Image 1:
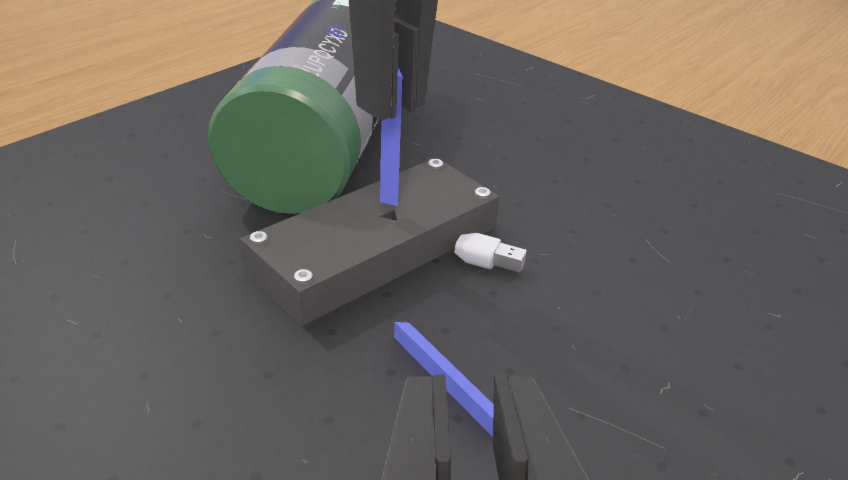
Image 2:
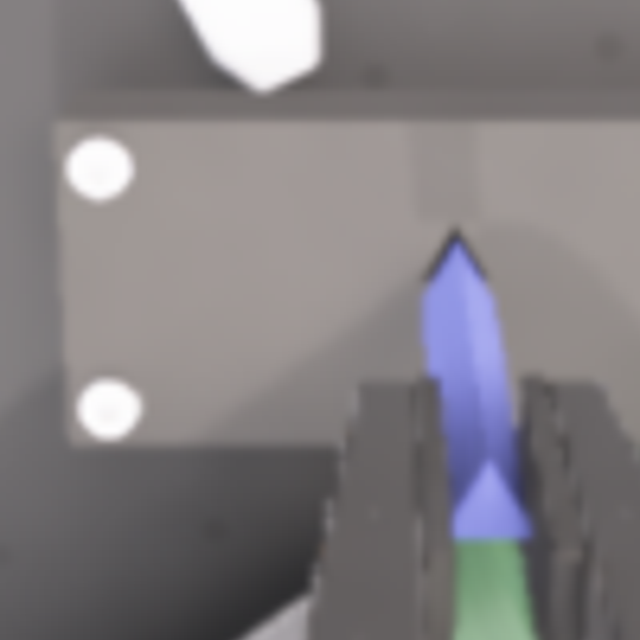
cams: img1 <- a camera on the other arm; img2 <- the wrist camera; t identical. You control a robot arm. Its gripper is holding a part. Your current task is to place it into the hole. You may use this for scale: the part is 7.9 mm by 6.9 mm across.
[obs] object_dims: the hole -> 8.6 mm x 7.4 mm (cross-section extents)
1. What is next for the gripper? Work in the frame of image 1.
It's lined up and straight, so guide it straight in.
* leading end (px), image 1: [390, 201]
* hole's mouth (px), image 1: [390, 215]
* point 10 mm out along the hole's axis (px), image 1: [390, 195]
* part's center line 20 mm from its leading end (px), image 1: [392, 159]
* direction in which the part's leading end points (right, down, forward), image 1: [-0.05, 0.80, 0.59]
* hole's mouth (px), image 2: [454, 261]
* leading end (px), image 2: [457, 281]
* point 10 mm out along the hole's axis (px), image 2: [458, 289]
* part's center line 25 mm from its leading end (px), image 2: [468, 363]
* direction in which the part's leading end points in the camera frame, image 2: [0.00, -0.23, 0.97]
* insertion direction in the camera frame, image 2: [0.00, -0.23, 0.97]
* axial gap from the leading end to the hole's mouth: 7.4 mm
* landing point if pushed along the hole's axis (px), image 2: [454, 261]
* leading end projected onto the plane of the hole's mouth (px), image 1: [390, 215]

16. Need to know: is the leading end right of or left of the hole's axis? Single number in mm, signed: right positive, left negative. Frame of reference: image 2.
0.0
